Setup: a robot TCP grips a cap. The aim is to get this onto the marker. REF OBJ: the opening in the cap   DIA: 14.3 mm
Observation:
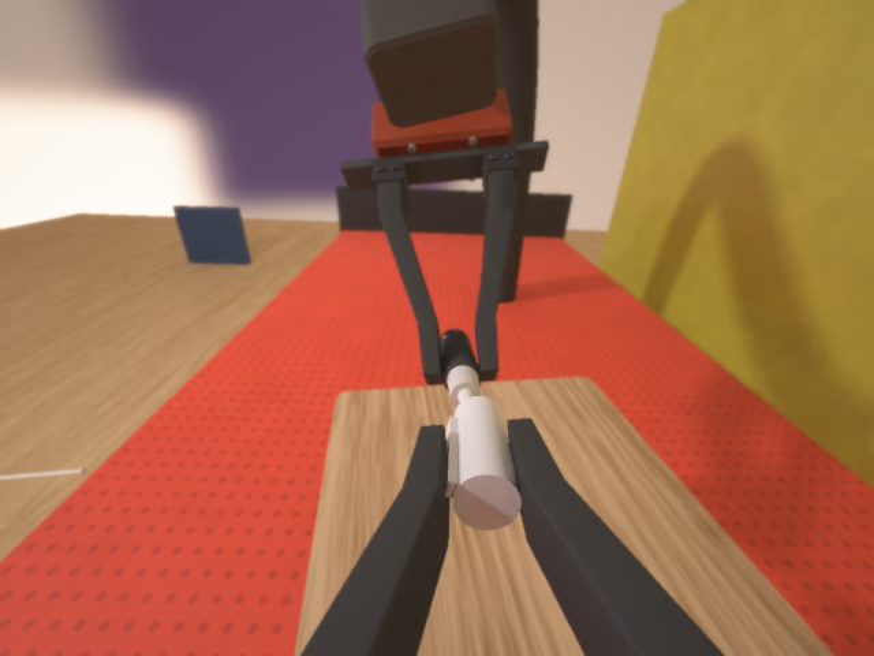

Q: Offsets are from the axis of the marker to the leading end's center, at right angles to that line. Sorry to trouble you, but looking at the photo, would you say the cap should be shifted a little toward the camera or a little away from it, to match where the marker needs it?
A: toward
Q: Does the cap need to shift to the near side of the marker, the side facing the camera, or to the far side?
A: near
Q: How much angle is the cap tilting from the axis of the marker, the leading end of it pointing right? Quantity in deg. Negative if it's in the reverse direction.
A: 4.8
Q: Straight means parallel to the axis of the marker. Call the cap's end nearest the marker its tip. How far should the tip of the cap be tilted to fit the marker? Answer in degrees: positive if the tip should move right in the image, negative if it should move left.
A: -4.8°
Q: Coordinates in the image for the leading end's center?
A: (478, 417)
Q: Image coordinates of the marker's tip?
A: (468, 409)
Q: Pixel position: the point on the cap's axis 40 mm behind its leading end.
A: (486, 502)
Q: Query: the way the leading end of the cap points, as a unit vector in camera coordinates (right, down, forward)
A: [0.06, -0.29, 0.95]
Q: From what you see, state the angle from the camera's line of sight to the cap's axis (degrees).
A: 31.2 degrees
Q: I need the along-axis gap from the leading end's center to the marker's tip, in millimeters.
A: 3 mm
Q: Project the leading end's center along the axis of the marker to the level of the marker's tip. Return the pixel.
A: (477, 412)
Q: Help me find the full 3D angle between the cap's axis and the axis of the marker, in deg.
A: 4.9 degrees
